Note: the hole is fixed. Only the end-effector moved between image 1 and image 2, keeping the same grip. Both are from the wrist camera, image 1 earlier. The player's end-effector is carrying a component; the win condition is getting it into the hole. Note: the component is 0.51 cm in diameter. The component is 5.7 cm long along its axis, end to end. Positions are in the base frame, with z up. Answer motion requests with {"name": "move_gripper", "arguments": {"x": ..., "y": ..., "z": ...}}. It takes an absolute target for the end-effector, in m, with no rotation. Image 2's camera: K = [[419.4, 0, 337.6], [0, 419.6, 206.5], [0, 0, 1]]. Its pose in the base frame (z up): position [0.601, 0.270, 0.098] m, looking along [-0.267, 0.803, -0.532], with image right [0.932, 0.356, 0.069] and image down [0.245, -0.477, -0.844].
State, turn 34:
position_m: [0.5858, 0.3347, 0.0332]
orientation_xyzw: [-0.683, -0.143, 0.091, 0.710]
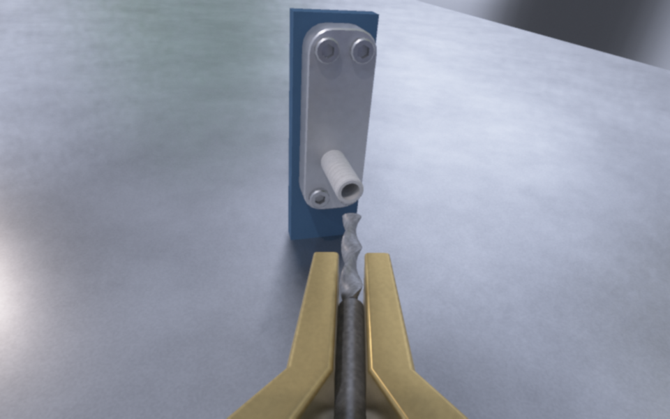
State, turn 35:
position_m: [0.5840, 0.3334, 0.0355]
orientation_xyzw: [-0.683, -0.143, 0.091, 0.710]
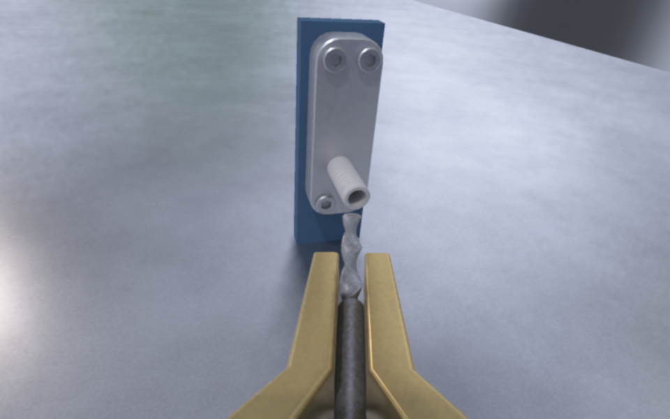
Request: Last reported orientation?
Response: [-0.683, -0.143, 0.091, 0.710]
